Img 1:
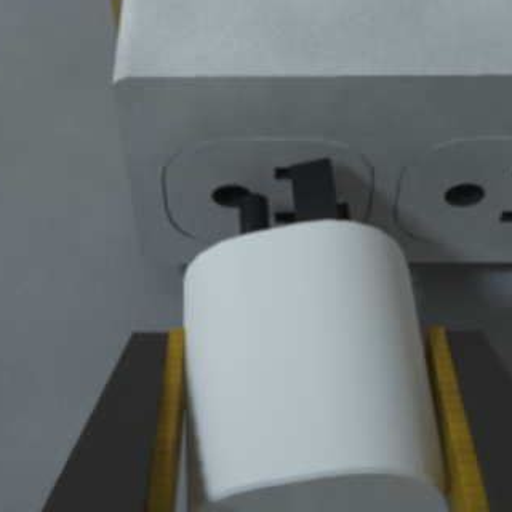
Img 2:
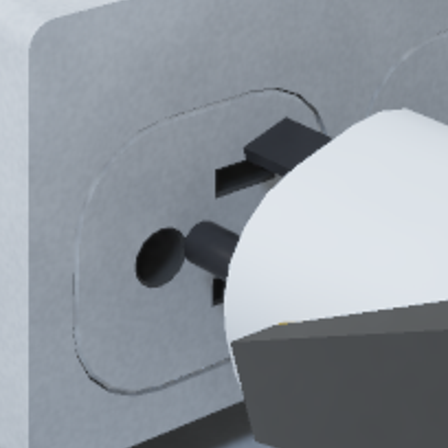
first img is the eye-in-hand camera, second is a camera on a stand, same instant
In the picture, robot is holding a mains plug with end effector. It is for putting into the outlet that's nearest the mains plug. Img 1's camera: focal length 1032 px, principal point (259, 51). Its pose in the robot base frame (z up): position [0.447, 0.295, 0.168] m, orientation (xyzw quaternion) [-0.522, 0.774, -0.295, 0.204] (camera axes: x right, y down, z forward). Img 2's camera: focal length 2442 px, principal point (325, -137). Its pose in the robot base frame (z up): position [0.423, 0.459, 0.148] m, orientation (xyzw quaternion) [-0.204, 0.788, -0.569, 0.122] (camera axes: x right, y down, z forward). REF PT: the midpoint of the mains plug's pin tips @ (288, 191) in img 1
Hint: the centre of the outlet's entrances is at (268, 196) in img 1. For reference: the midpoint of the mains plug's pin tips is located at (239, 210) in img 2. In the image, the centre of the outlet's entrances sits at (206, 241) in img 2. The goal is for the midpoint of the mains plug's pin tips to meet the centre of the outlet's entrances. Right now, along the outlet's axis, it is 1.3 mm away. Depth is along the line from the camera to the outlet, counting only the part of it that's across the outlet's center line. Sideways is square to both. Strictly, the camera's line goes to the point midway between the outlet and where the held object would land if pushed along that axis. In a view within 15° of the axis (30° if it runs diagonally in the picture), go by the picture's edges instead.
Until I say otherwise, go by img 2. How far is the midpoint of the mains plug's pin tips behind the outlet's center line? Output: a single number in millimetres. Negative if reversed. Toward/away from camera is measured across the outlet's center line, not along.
0.5
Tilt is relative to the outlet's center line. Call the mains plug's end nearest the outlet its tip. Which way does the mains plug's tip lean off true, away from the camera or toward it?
Toward
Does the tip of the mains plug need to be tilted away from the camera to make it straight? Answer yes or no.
yes
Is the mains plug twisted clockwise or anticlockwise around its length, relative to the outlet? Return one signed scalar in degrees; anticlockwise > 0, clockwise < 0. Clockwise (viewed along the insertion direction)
15
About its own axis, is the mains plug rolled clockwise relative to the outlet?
no
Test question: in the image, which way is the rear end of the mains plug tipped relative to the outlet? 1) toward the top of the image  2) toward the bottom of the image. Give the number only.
1
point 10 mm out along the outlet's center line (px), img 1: (268, 250)
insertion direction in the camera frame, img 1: [0.00, -0.74, 0.67]
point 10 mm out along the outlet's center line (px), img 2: (266, 279)
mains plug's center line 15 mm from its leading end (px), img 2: (339, 261)
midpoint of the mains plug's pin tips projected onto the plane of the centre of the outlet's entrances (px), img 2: (230, 205)
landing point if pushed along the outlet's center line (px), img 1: (288, 184)
